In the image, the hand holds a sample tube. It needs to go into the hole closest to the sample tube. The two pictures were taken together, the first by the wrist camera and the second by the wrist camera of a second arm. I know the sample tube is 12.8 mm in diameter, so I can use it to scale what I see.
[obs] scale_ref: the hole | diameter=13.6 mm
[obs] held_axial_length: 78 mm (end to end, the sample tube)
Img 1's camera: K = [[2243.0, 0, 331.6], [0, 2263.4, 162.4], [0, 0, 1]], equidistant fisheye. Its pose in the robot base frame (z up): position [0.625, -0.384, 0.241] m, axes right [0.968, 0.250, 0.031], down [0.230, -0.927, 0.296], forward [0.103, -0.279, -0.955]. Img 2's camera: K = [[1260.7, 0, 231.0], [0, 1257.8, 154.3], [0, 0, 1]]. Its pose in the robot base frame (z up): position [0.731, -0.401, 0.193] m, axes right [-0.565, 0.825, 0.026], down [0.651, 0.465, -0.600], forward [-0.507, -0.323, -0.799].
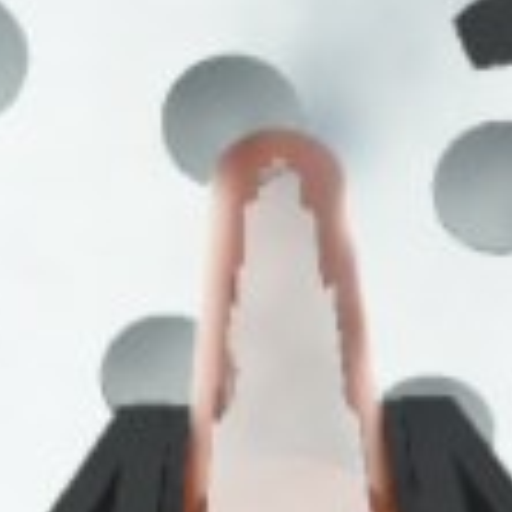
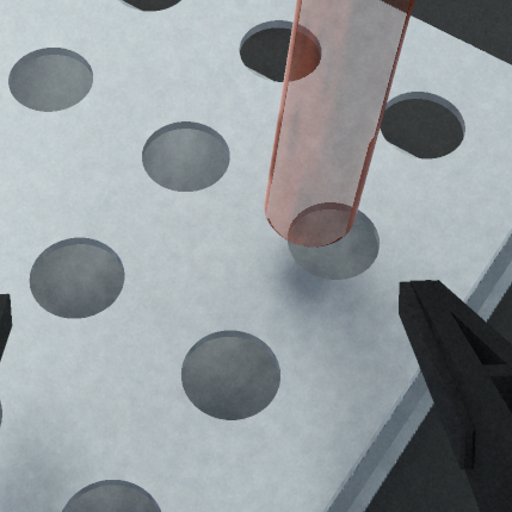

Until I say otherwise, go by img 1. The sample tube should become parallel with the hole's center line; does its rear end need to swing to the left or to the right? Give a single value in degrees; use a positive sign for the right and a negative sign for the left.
0
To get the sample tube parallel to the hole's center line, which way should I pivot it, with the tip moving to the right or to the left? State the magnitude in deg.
0°
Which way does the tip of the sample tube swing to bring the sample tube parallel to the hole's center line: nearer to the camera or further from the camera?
Nearer
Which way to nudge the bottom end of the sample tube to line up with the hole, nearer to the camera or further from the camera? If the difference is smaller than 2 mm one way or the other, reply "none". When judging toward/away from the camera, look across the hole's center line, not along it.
Nearer
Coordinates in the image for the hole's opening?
(231, 123)
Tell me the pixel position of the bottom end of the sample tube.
(277, 194)
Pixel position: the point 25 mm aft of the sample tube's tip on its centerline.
(280, 278)
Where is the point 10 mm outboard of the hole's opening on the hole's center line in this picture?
(230, 154)
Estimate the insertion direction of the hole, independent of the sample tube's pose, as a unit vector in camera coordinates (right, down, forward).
[-0.03, -0.30, 0.95]
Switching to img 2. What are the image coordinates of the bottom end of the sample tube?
(309, 211)
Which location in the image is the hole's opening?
(333, 240)
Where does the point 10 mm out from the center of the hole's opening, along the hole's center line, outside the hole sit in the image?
(340, 201)
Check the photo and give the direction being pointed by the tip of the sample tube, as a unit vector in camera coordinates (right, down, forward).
[-0.07, 0.59, 0.81]
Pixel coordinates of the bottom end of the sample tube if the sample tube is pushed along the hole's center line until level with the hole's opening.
(303, 256)
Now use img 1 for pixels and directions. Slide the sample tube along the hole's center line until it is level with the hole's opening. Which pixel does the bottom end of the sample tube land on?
(276, 156)
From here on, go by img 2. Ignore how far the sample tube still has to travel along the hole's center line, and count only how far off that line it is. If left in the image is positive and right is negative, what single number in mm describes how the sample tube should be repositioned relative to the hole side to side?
-4.0 mm
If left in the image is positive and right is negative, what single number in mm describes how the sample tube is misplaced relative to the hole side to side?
+4.0 mm
